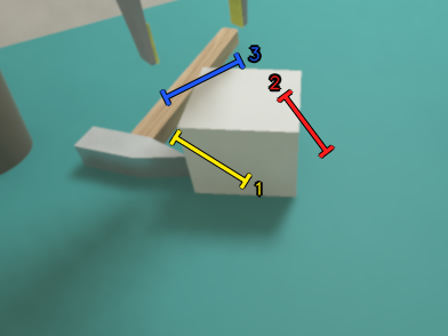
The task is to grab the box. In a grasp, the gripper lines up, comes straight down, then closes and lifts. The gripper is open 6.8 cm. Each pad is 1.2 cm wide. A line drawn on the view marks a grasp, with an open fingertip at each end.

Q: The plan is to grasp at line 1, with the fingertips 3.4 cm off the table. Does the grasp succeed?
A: No
